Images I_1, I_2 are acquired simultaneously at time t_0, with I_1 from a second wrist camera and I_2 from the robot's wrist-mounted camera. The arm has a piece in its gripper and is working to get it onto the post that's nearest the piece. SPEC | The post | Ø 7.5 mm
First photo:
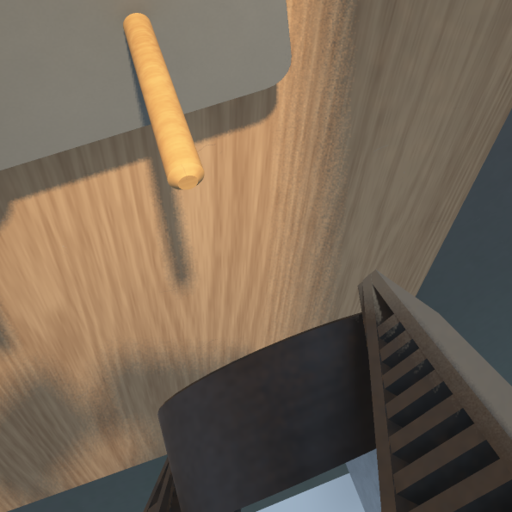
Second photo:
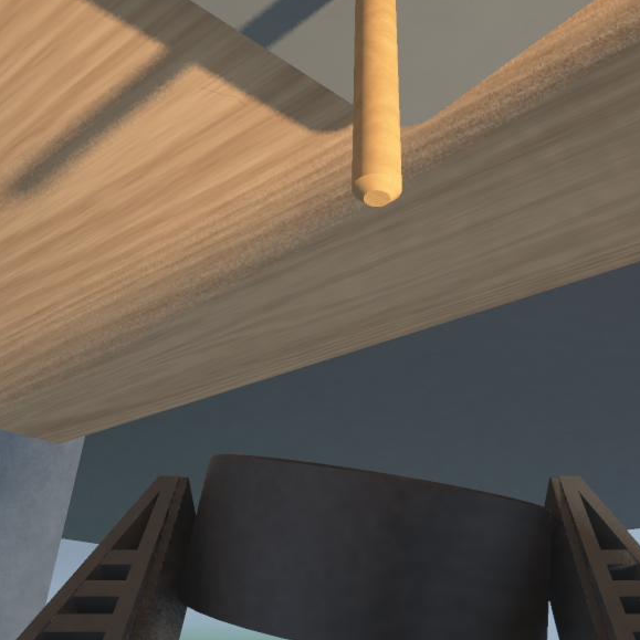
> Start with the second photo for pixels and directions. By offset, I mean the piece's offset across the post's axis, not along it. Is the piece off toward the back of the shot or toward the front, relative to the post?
Toward the back
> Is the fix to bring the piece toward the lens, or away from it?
Toward the lens, 9.3 mm.
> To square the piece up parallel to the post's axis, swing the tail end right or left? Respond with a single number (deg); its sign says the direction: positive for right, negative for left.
8.9
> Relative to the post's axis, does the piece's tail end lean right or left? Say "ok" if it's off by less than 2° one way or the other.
left
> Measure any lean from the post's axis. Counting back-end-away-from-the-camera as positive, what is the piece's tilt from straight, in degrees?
9.7 degrees
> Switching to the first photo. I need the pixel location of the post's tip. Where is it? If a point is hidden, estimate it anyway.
(188, 182)
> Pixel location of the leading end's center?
(288, 362)
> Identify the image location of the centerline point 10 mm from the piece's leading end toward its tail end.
(312, 425)
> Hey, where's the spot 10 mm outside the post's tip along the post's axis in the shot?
(200, 220)
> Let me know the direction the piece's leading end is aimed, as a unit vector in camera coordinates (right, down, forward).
[-0.36, -0.83, 0.43]
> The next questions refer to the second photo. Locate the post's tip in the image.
(377, 198)
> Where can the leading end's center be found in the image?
(378, 485)
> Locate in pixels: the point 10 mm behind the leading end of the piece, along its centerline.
(366, 571)
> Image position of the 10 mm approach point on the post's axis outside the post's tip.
(377, 256)
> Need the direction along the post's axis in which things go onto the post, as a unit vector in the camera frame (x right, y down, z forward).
[0.00, -0.84, 0.54]
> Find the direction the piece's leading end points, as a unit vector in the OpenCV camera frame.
[0.15, -0.91, 0.38]
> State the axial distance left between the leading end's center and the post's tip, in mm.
38.7
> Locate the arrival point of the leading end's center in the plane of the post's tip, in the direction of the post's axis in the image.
(376, 234)
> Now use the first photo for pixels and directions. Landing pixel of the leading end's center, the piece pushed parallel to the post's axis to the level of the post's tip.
(224, 194)
